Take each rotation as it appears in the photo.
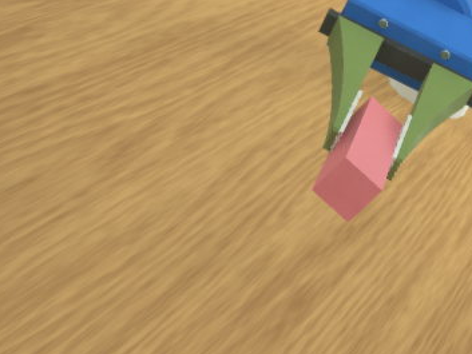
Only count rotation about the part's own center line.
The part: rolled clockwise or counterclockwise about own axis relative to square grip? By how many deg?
clockwise, 18.0 degrees
